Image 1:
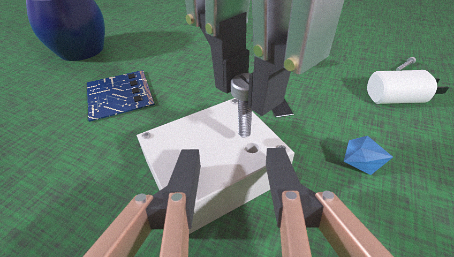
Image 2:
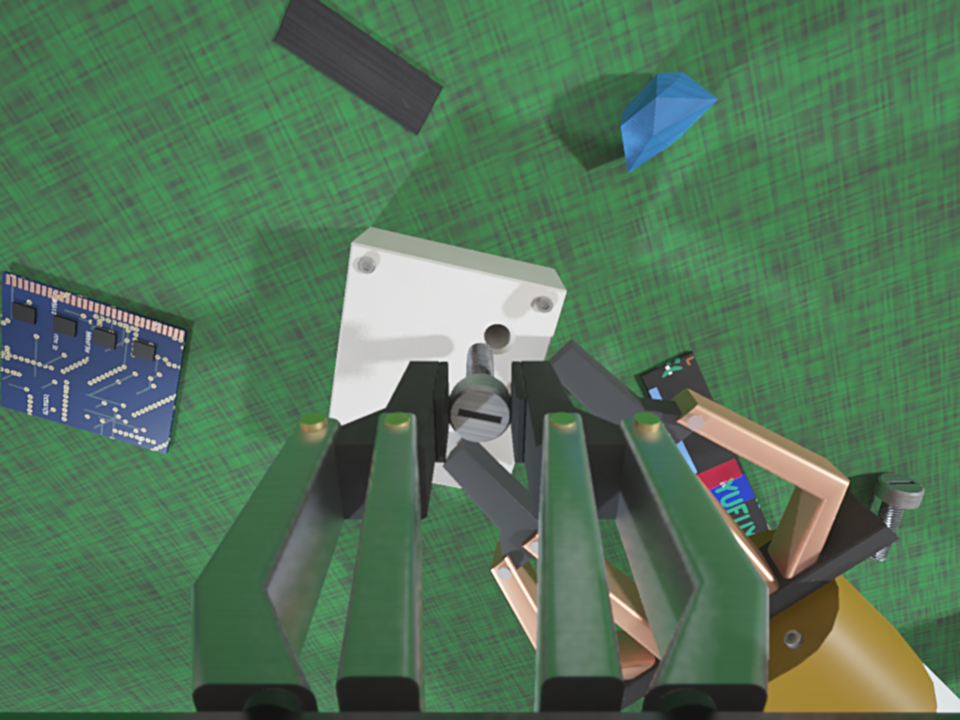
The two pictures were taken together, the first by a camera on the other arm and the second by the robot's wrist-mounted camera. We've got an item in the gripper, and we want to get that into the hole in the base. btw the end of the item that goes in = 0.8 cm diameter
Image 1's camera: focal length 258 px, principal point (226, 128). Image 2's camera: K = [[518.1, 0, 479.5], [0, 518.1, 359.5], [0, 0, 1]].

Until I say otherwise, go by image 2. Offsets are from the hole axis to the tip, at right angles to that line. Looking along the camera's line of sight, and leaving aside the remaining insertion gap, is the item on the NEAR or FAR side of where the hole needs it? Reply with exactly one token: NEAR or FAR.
FAR

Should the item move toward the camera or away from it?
toward
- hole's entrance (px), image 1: (252, 146)
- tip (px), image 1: (244, 133)
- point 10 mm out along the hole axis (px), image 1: (253, 135)
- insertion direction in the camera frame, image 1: [0.02, 0.72, 0.69]
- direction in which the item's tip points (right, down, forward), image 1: [0.02, 0.72, 0.69]
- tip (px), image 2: (479, 353)
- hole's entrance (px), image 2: (497, 337)
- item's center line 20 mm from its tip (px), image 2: (479, 382)
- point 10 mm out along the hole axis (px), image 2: (498, 349)
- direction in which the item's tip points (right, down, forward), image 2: [0.00, -0.39, 0.92]
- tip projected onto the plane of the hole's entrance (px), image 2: (479, 343)
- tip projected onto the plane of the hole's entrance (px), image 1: (244, 143)

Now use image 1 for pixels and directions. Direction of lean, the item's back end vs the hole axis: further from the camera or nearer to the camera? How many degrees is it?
0°
